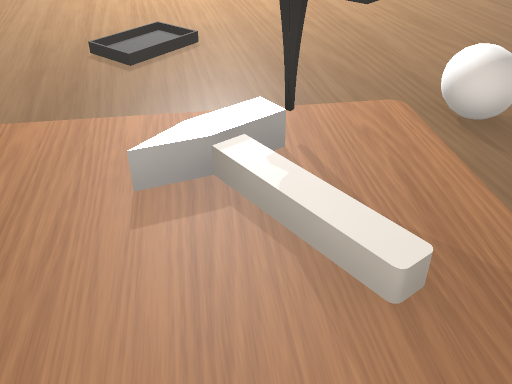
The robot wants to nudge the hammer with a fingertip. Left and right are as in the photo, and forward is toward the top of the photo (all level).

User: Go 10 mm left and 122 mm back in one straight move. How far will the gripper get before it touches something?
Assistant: About 21 mm
